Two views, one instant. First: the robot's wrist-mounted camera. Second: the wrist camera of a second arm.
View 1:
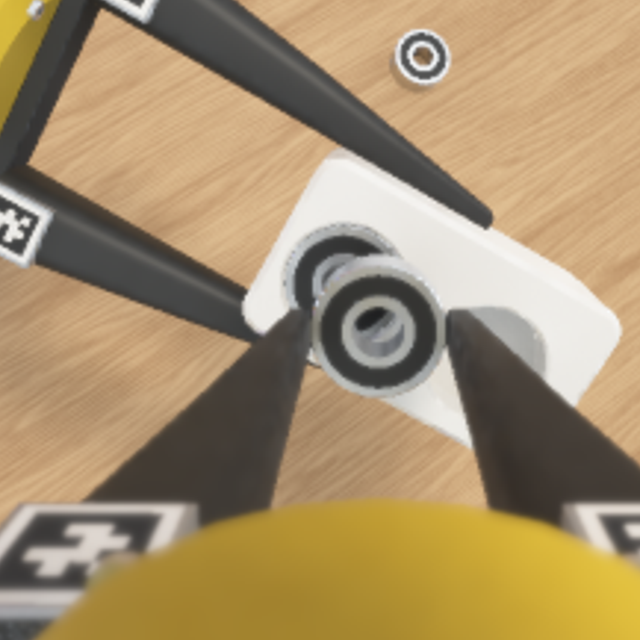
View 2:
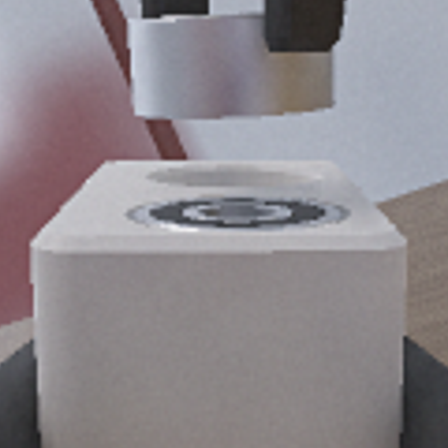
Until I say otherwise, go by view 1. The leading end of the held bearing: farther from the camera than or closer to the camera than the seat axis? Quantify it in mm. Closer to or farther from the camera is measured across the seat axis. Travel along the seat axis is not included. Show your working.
View 1: leading end at (378,318), seat at (486,365)
View 2: leading end at (234,108), seat at (233,175)
Let g be the gap along the axis, d the offset away from view 1's camera, and s the offset to the right in view 1
s ≈ -22.3 mm
In view 1 it looks -18.4 mm out along the axis: 0.35 g + 0.93 d + 0.15 s = -18.4
In view 2 it looks 9.6 mm out along the axis: 0.99 g + 0.09 d + 0.09 s = 9.6
Solving: g = 13.7 mm, d = -21.3 mm
Answer: 21.3 mm closer
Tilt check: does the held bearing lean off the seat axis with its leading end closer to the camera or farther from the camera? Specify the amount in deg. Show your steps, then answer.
Leading end at (378,318)
10 mm back along its center line: (378,329)
If it were straight, that would be at (378,331)
The difference has a component of 1.9 px closer to the camera
At about 4.51 px/mm, that's 1.9 / 4.51 = 0.4 mm
Its rear end leans asin(0.4 / 10) = 2° that way, so its leading end points farther from the camera
Answer: 2° farther
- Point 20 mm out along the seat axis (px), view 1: (498,394)
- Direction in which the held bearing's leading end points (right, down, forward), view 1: [0.02, -0.19, 0.98]
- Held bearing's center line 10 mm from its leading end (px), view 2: (231,36)
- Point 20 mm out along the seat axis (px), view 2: (233,58)
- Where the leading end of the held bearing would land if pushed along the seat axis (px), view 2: (234,201)
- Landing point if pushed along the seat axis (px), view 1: (378,303)
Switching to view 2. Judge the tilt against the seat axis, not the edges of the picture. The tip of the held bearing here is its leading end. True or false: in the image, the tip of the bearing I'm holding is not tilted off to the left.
True
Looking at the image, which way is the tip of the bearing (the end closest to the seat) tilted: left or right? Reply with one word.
right
